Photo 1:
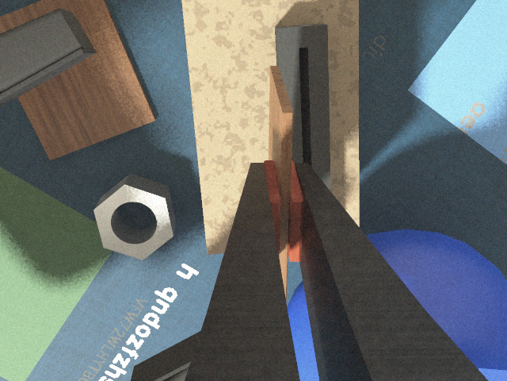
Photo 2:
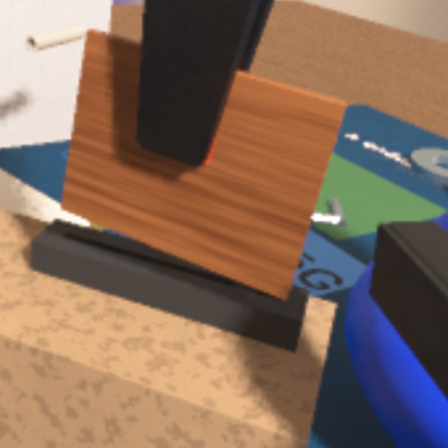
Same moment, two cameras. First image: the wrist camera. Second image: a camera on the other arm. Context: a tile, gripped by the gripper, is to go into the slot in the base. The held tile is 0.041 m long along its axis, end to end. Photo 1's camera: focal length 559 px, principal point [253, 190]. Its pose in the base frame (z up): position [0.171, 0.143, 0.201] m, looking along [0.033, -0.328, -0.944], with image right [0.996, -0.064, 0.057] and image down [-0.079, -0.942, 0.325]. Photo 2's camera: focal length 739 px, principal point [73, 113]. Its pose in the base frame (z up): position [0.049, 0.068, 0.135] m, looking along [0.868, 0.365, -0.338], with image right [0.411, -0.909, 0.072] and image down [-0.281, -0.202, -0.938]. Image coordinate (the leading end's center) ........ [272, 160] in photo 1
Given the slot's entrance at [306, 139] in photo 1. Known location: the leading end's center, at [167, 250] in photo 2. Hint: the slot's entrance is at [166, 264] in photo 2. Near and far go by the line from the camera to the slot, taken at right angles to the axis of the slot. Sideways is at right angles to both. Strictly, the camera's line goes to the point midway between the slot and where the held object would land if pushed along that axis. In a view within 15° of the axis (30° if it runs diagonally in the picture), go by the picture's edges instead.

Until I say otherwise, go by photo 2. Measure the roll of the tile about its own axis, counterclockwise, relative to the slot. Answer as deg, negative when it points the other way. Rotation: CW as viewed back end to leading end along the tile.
-4

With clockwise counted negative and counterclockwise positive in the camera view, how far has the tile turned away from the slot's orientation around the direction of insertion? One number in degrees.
-4°

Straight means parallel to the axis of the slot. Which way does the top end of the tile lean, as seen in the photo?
Right

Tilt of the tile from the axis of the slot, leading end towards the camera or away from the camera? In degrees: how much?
away, 3°

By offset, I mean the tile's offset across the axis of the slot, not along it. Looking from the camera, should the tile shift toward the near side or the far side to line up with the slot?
Far side
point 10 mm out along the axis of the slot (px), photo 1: [312, 149]
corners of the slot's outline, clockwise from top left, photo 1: [298, 47], [307, 47], [313, 222], [305, 223]
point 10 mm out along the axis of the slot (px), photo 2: [171, 224]
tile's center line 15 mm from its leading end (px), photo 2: [181, 187]
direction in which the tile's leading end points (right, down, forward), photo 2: [-0.13, 0.91, 0.40]
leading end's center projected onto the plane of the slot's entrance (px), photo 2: [162, 290]
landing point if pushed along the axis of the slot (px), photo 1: [268, 151]

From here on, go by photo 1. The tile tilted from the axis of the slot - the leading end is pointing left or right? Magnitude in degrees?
right, 4°

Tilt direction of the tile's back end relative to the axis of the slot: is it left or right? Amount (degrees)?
left, 4°
